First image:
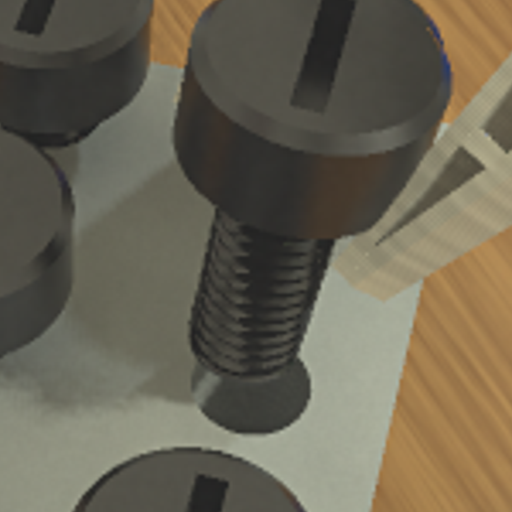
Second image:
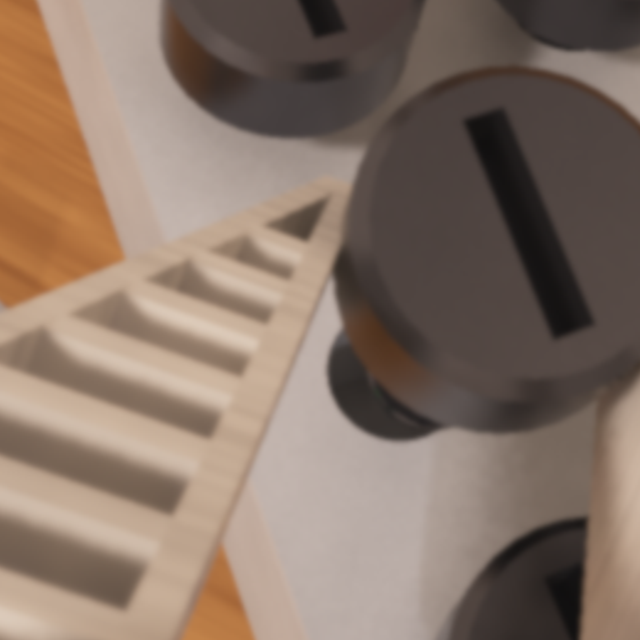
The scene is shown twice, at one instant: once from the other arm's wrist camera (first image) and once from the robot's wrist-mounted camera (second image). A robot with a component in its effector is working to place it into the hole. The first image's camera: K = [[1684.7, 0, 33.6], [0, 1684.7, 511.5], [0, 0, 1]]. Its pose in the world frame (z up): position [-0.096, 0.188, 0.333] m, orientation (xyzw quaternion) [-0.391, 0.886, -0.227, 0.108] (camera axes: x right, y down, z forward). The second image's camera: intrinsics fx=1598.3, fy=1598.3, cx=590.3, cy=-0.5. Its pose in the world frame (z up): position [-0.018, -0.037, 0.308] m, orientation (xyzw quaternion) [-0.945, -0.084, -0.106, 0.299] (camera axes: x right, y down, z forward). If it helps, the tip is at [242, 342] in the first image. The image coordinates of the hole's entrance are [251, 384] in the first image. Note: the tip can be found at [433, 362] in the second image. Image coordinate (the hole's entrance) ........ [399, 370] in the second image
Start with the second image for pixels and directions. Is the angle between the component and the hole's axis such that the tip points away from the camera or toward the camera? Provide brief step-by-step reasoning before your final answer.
Tip at [433, 362]
50 mm back along its center line: [502, 258]
If it were straight, that would be at [507, 206]
The difference has a component of 48.1 px toward the camera
At about 7.69 px/mm, that's 48.1 / 7.69 = 6.3 mm
Its back end leans asin(6.3 / 50) = 7° that way, so its tip points away from the camera
Final answer: away
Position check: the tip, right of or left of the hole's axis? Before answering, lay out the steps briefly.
Tip at [433, 362], hole at [399, 370]
Gap along the axis ≈ 7.7 mm
Pushed straight in, it lands at [424, 381]
Its miss has a component of 28.1 px right
Scale that way ≈ 6.86 px/mm
Offset = 28.1 / 6.86 = 4.1 mm
Final answer: right
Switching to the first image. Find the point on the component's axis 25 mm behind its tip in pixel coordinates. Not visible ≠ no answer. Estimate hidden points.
[270, 242]
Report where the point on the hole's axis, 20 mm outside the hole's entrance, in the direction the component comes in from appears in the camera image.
[263, 317]
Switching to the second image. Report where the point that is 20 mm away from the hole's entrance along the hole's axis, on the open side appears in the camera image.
[421, 317]
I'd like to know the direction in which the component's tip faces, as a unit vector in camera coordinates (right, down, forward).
[-0.24, 0.44, 0.87]
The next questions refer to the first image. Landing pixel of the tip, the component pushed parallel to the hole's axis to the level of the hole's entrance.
[238, 367]
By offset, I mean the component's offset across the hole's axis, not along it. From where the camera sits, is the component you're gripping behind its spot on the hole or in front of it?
Behind
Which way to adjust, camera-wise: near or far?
Near.
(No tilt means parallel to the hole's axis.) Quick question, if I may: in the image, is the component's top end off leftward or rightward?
It is off 4° rightward.
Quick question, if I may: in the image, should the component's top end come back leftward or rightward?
It should come back 4° leftward.
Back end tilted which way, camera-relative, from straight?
Away from the camera.
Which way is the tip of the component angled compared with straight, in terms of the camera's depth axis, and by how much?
Toward the camera, 6°
